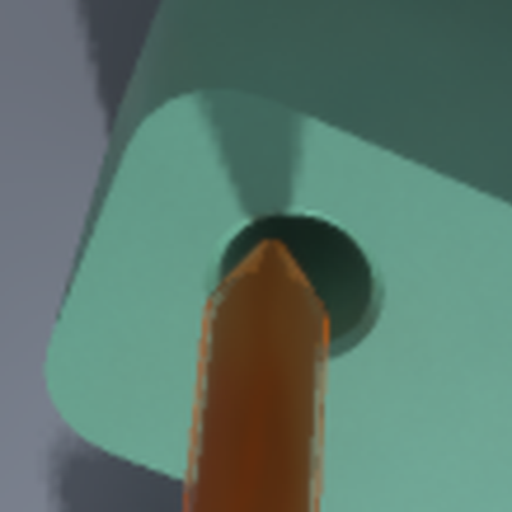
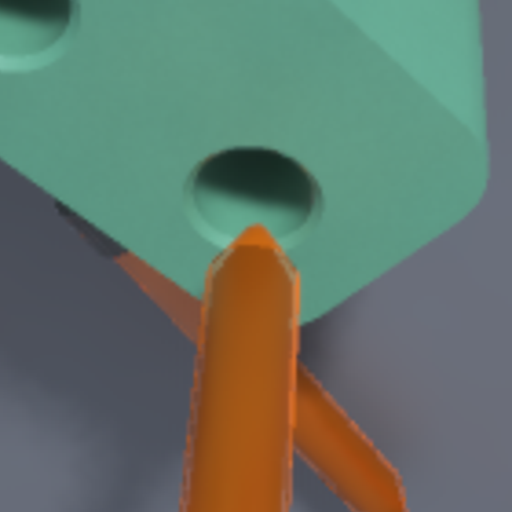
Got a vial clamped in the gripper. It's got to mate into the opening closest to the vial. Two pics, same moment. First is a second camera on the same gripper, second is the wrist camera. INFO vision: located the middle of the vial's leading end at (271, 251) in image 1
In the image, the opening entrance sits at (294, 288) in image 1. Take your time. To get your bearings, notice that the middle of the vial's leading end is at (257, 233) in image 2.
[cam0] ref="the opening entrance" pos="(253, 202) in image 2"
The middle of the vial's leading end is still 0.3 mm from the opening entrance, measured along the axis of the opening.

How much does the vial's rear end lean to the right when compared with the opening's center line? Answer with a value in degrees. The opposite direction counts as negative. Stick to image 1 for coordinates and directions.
+3

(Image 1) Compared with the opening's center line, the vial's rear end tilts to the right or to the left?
right

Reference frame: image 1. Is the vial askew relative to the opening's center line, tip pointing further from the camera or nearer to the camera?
nearer

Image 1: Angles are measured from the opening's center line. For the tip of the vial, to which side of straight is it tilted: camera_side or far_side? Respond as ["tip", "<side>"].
["tip", "camera_side"]

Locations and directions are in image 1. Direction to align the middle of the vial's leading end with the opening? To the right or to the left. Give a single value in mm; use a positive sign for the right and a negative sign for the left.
+2.3

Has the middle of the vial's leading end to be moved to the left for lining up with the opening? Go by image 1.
no

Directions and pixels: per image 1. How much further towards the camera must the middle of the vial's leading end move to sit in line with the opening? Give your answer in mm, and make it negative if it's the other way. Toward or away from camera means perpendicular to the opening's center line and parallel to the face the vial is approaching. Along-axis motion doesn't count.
-3.3

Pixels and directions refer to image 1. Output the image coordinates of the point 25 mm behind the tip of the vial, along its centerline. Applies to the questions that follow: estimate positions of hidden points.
(254, 465)

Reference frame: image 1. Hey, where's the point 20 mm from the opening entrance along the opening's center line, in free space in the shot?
(273, 434)

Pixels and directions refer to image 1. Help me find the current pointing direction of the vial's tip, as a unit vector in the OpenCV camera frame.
[0.00, -0.77, 0.63]

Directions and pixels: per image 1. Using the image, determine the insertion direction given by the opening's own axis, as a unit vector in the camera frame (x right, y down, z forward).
[0.04, -0.70, 0.71]

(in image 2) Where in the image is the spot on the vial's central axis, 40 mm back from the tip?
(235, 496)

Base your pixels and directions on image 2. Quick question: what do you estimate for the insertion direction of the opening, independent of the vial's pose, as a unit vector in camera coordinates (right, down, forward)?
[0.01, -0.80, 0.60]

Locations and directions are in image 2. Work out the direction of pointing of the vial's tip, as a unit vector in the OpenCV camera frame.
[0.00, -0.73, 0.68]

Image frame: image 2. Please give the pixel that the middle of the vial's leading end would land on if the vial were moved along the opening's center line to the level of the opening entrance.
(257, 231)

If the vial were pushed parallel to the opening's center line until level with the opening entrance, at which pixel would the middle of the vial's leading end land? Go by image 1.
(271, 249)

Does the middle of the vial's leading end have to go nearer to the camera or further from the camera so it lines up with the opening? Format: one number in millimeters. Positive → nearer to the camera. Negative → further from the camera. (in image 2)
+4.0

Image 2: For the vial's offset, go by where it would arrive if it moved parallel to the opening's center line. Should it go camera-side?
Yes.
